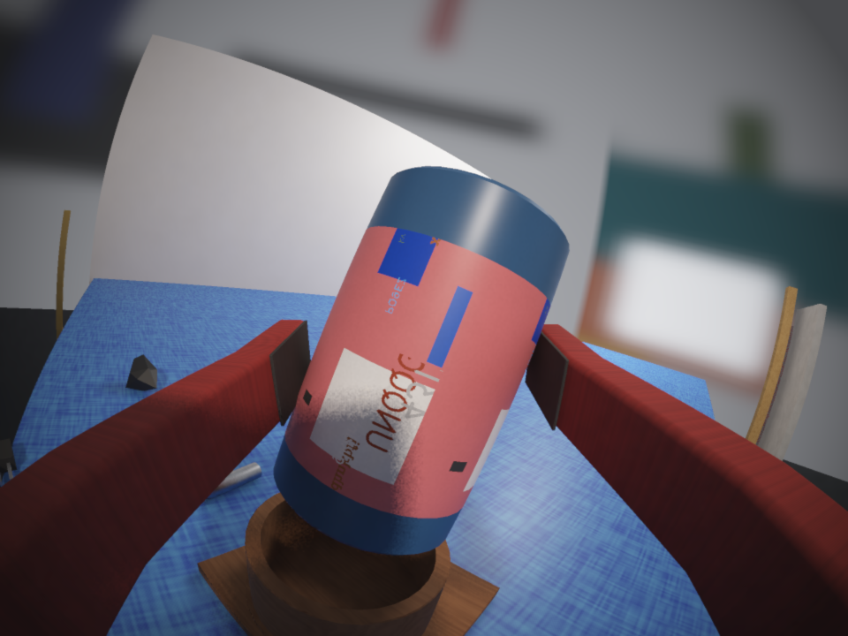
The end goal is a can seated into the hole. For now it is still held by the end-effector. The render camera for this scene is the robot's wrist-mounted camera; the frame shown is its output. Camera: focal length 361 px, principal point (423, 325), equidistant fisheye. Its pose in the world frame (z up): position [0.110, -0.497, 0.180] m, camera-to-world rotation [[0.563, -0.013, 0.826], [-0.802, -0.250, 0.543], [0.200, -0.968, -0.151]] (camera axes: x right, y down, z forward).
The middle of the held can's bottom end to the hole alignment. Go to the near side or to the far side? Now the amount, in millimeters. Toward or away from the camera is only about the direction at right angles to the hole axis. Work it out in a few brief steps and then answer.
Bottom at (361, 498), hole at (349, 540)
Gap along the axis ≈ 18.6 mm
Pushed straight in, it lands at (355, 537)
Its miss has a component of 3.7 px to the far side
Scale that way ≈ 1.85 px/mm
Offset = 3.7 / 1.85 = 2.0 mm
Answer: Near side, 2.0 mm

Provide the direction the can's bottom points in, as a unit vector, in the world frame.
[-0.25, 0.07, -0.97]

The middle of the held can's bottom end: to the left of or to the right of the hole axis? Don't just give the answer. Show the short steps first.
Bottom at (361, 498), hole at (349, 540)
Gap along the axis ≈ 18.6 mm
Pushed straight in, it lands at (355, 537)
Its miss has a component of 5.7 px right
Scale that way ≈ 2.83 px/mm
Offset = 5.7 / 2.83 = 2.0 mm
Answer: Right

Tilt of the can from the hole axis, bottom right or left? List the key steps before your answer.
Bottom at (361, 498)
50 mm back along its center line: (419, 362)
If it were straight, that would be at (386, 357)
The difference has a component of 34.8 px right
At about 3.4 px/mm, that's 34.8 / 3.4 = 10.2 mm
Its rear end leans asin(10.2 / 50) = 12° that way, so its bottom points left
Answer: Left

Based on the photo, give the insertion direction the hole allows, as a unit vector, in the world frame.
[0.00, 0.00, -1.00]

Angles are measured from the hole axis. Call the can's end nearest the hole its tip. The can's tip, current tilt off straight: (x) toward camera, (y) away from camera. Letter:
x

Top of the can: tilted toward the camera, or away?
Away
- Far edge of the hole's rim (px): (357, 491)
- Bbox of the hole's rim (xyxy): [260, 489, 435, 609]
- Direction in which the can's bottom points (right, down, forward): [-0.38, 0.92, -0.02]
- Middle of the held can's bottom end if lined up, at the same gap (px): (354, 501)
